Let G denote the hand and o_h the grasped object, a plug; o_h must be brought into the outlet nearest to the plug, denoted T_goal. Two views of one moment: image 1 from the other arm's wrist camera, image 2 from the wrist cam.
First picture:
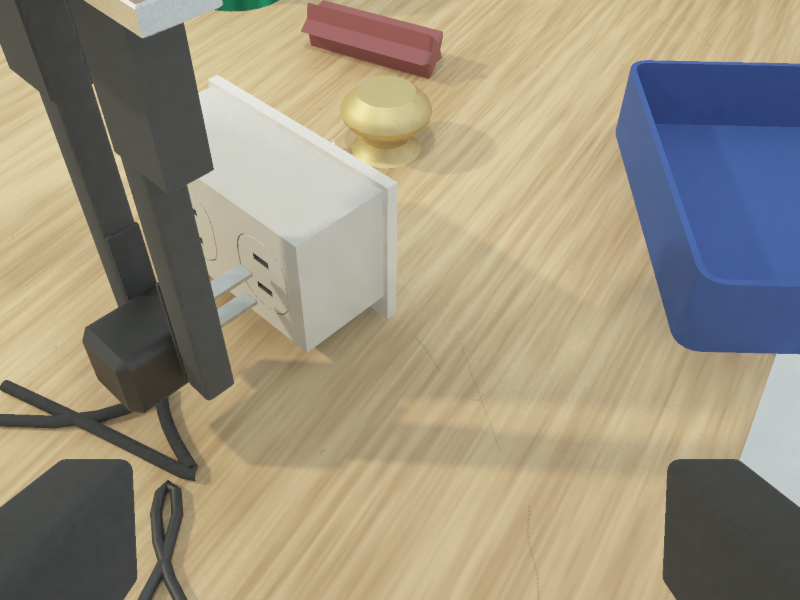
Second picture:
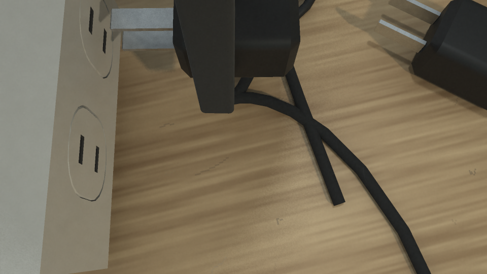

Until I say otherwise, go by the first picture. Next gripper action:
It's lined up and straight, so guide it straight in.
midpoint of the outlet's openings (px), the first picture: [262, 275]
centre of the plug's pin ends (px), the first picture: [249, 283]
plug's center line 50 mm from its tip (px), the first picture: [114, 370]
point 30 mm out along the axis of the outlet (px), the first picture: [187, 324]
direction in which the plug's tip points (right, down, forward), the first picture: [0.69, -0.52, 0.51]
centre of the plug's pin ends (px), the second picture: [116, 30]
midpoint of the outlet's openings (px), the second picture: [98, 31]
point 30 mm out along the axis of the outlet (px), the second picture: [199, 30]
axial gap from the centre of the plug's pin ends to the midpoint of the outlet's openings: 6 mm
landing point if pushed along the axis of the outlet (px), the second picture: [98, 31]
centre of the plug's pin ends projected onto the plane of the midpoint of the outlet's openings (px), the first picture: [262, 274]
